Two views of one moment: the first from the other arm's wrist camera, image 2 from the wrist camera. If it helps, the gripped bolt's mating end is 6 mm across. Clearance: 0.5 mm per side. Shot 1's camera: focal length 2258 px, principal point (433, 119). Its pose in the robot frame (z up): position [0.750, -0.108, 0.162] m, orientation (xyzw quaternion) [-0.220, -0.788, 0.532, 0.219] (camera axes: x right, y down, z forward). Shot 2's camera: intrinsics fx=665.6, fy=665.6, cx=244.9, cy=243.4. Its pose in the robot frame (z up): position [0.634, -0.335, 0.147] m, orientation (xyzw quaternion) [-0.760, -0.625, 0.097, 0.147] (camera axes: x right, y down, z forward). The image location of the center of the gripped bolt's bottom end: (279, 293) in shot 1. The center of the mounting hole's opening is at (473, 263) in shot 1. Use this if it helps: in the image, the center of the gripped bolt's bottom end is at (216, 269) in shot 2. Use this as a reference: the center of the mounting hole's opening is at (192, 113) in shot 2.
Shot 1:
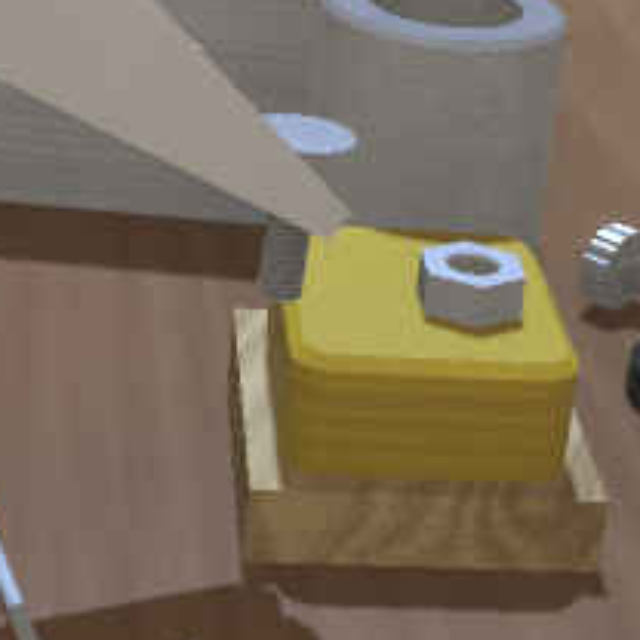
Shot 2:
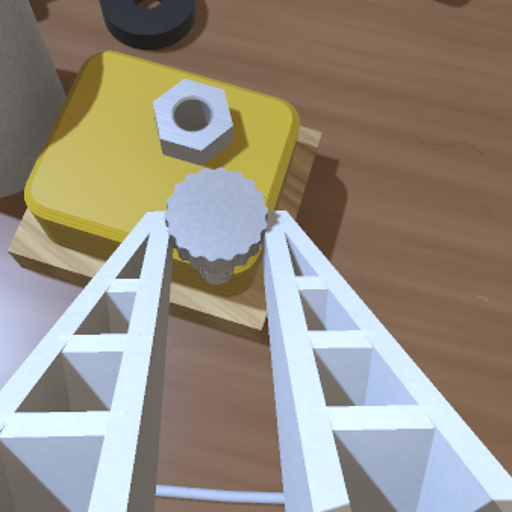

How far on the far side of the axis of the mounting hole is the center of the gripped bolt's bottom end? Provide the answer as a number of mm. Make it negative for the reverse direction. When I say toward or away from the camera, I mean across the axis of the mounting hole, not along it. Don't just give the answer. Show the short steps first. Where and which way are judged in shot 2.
Shot 2: tip at (216, 269), mounting hole at (192, 113)
Shot 1: tip at (279, 293), mounting hole at (473, 263)
Let g be the gap along the axis, d the offset away from shot 2's camera, and s the offset to the right in shot 2
s ≈ 2.8 mm
In shot 2 it looks -26.0 mm out along the axis: 0.52 g + 0.85 d - 0.02 s = -26.0
In shot 1 it looks -7.1 mm out along the axis: 0.92 g + 0.21 d - 0.34 s = -7.1
Solving: g = 0.3 mm, d = -30.7 mm
Answer: -30.7
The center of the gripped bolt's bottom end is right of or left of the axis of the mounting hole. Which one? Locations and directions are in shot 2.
Right
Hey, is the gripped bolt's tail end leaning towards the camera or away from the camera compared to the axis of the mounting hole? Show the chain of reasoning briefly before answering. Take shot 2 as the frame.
If it were straight, the gripped bolt would be seen about 18° from end-on
It's seen about 20° from end-on
Its tail end leans 20 - 18 = 2° away from the camera, so its tip points towards the camera
Answer: Away
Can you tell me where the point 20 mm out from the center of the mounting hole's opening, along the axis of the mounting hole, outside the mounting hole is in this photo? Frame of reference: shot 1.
(490, 128)
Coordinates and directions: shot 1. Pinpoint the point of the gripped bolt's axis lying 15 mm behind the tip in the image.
(294, 187)
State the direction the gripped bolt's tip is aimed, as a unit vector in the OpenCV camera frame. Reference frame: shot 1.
[-0.15, 0.93, 0.33]
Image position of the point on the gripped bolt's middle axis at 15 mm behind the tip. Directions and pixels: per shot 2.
(216, 234)
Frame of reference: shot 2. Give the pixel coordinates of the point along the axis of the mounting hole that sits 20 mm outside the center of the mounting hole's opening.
(187, 46)
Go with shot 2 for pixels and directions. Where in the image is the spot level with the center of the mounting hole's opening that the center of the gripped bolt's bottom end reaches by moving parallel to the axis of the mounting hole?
(216, 269)
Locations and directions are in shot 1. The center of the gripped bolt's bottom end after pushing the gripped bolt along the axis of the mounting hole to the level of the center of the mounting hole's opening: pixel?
(279, 295)
